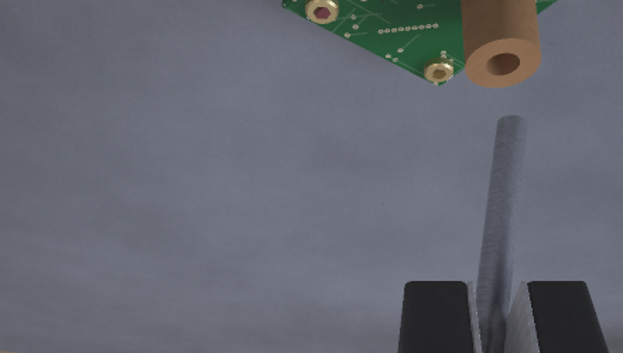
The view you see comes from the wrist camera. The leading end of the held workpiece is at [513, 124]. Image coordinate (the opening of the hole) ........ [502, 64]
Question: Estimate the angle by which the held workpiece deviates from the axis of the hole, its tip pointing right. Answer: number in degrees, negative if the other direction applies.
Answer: 10
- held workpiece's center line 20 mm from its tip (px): [499, 236]
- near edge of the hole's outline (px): [501, 53]
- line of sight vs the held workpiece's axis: 59°
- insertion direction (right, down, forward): [0.00, -0.95, 0.30]
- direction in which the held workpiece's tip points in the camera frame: [0.17, -0.96, 0.24]
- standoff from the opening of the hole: 12 mm
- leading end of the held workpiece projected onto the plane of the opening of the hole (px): [507, 61]
